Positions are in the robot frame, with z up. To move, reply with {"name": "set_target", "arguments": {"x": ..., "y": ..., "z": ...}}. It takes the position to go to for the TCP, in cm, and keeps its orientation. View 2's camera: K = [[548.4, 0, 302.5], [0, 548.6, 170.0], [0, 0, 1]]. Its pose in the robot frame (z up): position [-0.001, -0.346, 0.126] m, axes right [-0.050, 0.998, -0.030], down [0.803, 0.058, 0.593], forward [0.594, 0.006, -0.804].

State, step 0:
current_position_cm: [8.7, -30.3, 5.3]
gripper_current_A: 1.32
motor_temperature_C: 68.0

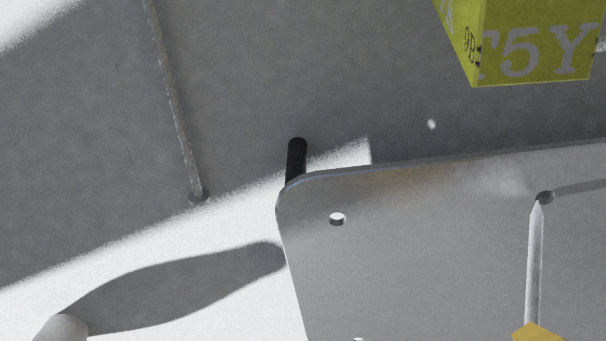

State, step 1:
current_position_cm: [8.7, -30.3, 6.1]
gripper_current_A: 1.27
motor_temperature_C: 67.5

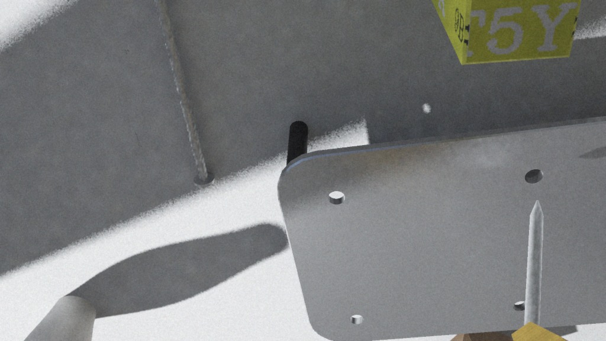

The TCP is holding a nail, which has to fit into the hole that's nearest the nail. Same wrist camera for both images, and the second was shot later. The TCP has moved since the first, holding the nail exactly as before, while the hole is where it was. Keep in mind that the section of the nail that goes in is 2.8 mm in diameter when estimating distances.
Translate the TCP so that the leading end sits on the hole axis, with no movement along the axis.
{"name": "set_target", "arguments": {"x": 8.7, "y": -30.1, "z": 6.1}}

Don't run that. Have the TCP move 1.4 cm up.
{"name": "set_target", "arguments": {"x": 8.7, "y": -30.3, "z": 7.5}}

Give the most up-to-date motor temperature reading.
67.5 C
